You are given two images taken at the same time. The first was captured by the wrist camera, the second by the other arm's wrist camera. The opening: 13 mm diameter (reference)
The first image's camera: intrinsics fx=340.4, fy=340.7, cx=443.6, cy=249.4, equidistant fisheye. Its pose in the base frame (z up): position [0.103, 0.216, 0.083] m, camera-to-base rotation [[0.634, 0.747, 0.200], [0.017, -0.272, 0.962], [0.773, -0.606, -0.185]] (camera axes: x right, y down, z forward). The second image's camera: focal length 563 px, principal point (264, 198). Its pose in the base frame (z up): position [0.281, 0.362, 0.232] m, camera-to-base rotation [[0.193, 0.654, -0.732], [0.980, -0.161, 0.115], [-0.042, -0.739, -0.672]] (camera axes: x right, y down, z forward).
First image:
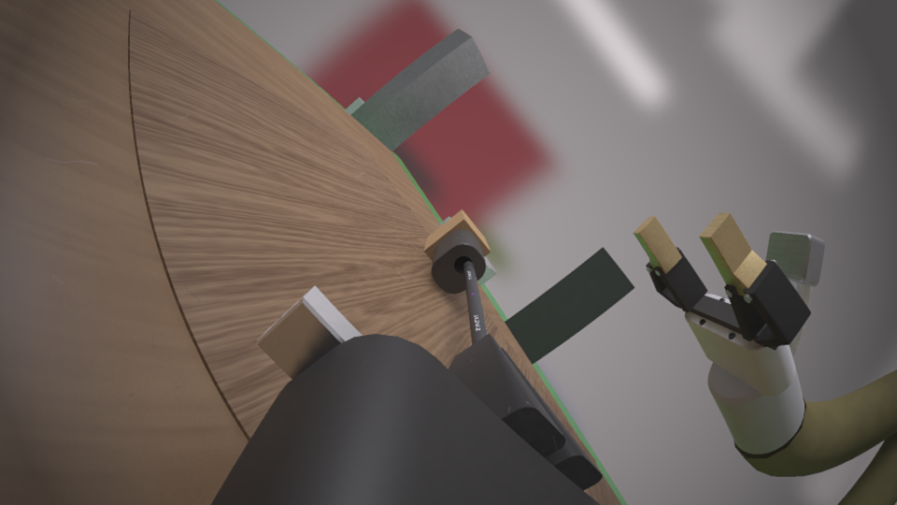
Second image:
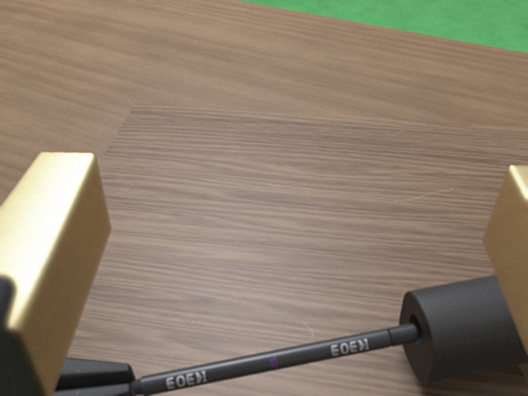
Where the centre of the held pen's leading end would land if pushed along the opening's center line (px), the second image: (419, 331)
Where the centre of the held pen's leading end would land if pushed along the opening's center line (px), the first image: (468, 265)
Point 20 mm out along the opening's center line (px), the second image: (367, 340)
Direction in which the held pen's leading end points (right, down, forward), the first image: [0.02, -0.27, 0.96]

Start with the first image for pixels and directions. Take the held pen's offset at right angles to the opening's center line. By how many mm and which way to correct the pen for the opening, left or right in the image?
3.3 mm left
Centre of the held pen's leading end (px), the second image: (416, 332)
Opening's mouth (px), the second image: (416, 330)
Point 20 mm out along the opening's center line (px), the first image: (464, 275)
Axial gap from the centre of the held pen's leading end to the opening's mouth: 0.0014 m
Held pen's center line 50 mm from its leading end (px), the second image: (289, 357)
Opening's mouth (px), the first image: (463, 265)

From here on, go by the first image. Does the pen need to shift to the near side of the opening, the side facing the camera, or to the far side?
near

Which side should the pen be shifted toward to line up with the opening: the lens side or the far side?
the lens side
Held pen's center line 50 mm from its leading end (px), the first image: (473, 295)
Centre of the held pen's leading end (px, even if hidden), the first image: (468, 266)
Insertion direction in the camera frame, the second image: [0.98, -0.16, 0.12]

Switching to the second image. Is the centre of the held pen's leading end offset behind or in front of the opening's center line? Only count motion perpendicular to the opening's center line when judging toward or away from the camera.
In front

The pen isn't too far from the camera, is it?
No, it isn't.
